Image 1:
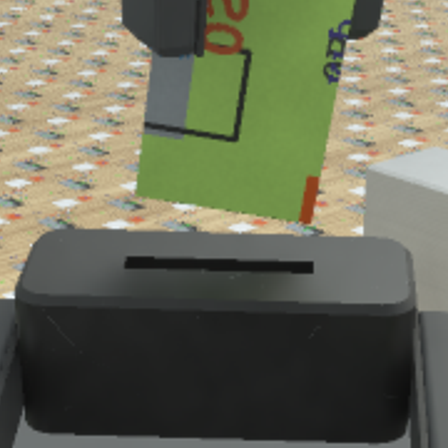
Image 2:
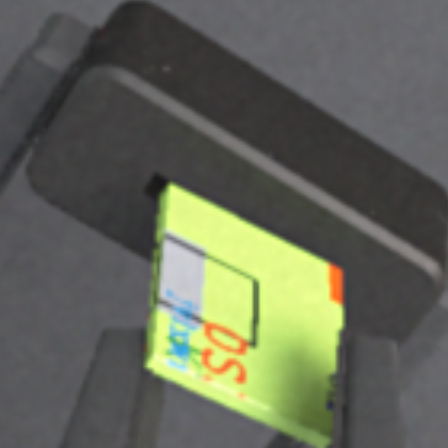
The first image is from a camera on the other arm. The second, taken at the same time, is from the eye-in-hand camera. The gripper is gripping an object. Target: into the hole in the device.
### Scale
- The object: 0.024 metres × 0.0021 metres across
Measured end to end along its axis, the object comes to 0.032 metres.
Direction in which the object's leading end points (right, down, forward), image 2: [-0.03, -0.64, 0.77]
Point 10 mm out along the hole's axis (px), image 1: [218, 196]
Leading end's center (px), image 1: [223, 207]
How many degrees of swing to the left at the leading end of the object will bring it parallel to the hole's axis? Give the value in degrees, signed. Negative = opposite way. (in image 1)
-8
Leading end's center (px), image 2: [252, 233]
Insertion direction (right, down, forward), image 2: [0.08, -0.56, 0.82]
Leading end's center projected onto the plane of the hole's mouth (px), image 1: [224, 248]
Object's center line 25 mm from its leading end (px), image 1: [251, 31]
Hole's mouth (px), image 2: [235, 234]
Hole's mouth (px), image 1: [219, 264]
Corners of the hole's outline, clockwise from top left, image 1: [126, 256], [313, 261], [313, 273], [123, 268]
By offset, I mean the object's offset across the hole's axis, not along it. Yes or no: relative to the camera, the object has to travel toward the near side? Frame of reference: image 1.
Yes
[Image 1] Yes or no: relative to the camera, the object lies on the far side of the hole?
Yes
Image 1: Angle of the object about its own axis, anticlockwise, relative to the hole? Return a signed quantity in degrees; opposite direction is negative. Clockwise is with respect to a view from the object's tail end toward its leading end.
0
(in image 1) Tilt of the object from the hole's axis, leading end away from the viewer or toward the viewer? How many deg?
Away, 1°
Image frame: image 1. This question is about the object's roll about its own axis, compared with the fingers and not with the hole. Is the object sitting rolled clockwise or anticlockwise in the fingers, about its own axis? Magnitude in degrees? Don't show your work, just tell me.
Clockwise, 32°
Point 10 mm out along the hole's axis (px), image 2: [224, 276]
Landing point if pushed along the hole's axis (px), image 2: [258, 208]
